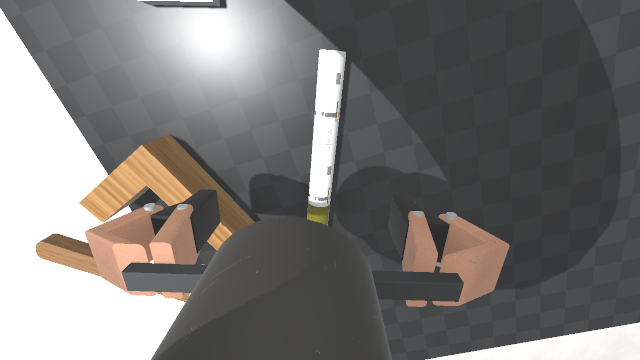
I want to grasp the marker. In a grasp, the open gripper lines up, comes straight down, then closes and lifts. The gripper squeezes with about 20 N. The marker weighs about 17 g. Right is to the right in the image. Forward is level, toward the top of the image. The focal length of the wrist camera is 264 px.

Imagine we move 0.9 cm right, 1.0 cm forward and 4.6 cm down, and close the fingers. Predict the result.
It's held firmly, and lifts cleanly.

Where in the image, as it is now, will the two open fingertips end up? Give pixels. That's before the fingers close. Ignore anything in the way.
[253, 163] and [389, 167]
